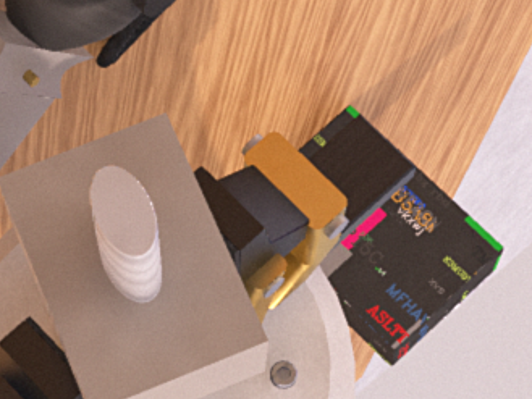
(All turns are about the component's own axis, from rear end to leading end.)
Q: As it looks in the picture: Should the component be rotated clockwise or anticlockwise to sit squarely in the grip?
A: anticlockwise
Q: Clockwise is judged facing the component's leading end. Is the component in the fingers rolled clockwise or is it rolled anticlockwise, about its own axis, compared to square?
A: clockwise
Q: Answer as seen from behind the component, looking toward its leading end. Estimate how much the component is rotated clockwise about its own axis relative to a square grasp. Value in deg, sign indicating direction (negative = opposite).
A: -20
